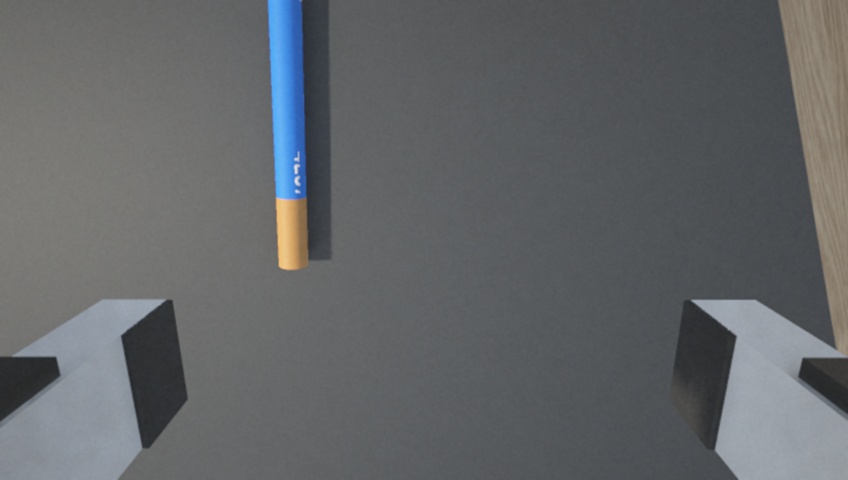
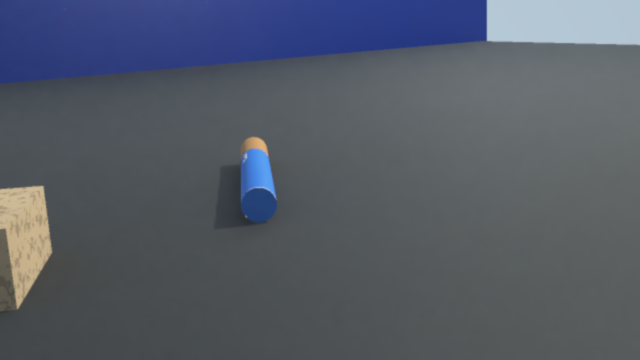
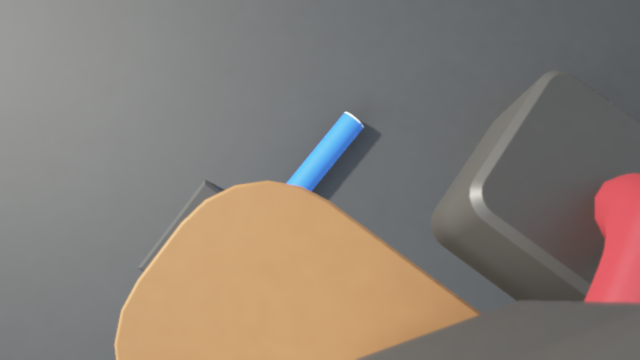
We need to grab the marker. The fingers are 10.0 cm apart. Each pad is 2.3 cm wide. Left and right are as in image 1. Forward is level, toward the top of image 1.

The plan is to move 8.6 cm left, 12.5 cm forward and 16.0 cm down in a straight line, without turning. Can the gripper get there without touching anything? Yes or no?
Yes
